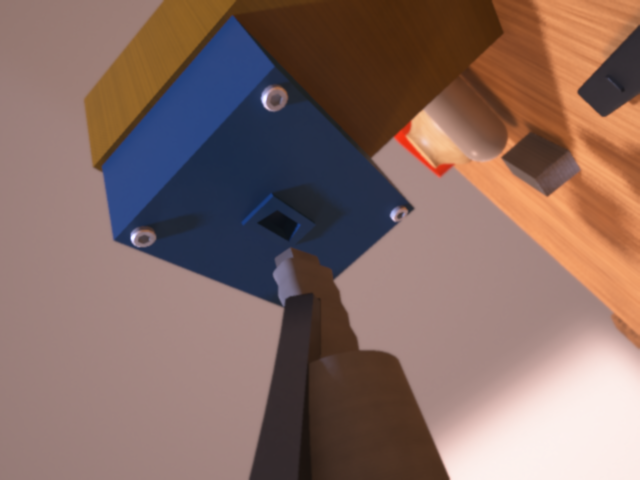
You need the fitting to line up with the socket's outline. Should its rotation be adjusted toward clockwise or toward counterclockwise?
It should be adjusted toward clockwise.

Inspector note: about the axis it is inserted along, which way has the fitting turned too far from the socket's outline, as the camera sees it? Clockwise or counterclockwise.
counterclockwise

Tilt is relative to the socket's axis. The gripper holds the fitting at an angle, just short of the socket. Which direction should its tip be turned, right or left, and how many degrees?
Left, 8 degrees

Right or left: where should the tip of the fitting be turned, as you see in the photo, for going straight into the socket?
left

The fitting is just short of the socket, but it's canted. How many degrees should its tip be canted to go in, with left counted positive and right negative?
+8°

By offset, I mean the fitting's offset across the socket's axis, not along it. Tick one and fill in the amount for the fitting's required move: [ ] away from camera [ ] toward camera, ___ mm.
Toward camera, 4 mm
